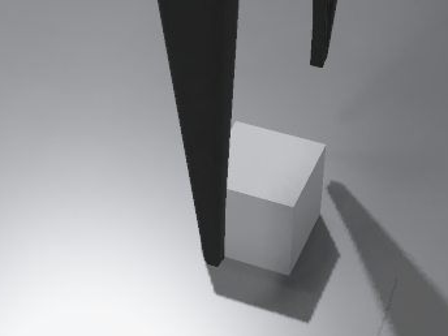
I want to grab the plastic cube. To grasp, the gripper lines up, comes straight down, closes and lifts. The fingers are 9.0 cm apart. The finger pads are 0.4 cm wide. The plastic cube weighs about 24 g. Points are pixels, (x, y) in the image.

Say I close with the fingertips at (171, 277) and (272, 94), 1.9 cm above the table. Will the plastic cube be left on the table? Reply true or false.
false
